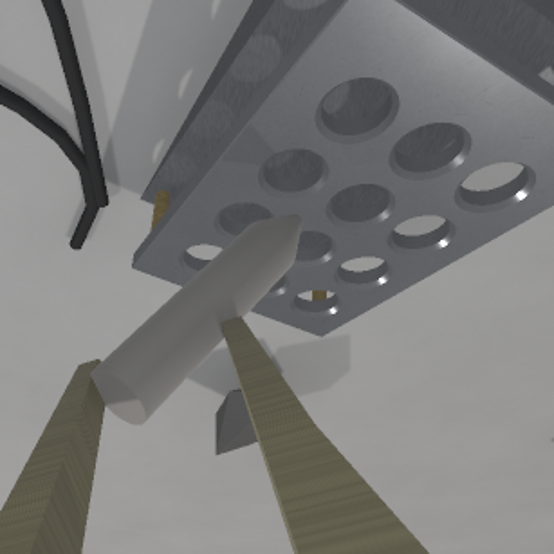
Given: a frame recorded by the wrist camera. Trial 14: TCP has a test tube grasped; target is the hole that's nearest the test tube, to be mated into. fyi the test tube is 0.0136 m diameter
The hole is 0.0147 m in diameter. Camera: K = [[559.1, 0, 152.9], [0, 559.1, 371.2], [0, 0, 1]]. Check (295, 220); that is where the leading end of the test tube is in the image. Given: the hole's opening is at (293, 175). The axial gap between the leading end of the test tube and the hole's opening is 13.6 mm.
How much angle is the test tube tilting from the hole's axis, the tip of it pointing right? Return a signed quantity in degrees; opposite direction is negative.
29

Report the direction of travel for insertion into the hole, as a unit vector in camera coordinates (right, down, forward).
[0.11, -0.90, 0.41]

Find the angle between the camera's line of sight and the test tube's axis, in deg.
41 degrees

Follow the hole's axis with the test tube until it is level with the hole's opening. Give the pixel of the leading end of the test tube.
(296, 177)

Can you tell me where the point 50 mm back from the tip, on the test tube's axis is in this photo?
(170, 345)

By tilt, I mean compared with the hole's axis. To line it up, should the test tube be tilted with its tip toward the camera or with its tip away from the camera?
Tilt it 19° with its tip toward the camera.

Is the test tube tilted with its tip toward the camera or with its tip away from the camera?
It's tilted 19° with its tip away from the camera.

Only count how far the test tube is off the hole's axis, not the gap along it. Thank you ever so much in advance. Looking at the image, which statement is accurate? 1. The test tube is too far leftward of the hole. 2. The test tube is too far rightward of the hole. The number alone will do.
2

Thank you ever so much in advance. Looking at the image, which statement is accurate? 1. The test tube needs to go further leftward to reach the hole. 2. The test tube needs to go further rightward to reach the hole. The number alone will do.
1

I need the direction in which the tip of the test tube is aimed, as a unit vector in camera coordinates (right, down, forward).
[0.62, -0.62, 0.47]

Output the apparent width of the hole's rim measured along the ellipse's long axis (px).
60 px

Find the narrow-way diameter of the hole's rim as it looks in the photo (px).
42 px

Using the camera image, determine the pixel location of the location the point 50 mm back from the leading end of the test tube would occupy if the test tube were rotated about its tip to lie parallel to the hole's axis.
(294, 414)

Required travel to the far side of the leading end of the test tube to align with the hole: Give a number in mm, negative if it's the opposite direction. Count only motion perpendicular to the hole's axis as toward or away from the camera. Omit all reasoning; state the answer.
-0.9

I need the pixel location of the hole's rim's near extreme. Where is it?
(293, 153)
